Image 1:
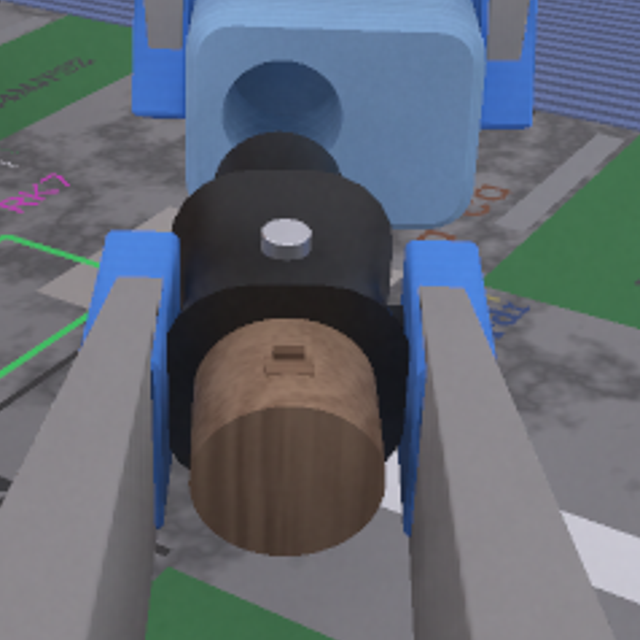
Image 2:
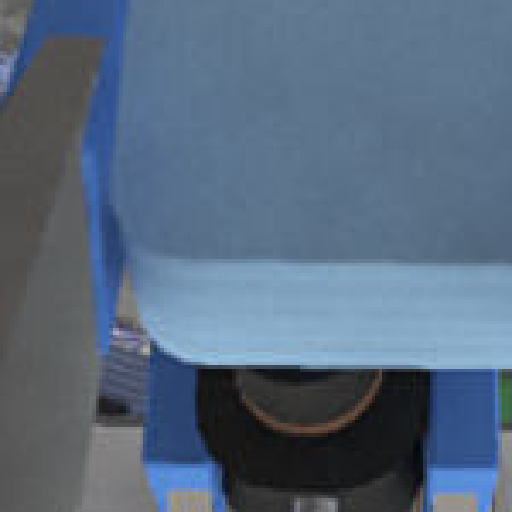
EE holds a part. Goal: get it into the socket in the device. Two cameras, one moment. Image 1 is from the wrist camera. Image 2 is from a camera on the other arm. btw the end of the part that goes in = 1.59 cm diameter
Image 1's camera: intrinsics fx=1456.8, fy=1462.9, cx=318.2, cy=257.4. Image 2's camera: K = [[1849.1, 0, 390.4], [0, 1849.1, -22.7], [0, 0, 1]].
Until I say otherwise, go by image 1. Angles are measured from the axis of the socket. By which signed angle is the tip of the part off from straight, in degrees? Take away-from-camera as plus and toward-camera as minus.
-3.4°

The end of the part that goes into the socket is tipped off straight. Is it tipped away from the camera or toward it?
toward
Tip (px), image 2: (298, 310)
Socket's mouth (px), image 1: (282, 117)
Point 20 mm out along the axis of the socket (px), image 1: (278, 183)
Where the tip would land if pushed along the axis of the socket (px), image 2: (293, 218)
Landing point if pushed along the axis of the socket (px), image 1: (281, 118)
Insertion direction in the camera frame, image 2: [0.02, -0.55, -0.83]
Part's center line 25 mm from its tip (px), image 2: (314, 388)

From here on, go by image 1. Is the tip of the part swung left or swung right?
It's swung left.

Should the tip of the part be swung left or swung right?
It should be swung right.
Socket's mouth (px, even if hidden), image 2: (293, 219)
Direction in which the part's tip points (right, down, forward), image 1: [-0.04, -0.54, 0.84]
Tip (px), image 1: (278, 186)
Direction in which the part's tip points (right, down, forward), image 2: [-0.03, -0.50, -0.87]

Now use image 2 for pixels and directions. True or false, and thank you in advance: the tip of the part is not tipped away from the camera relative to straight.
True
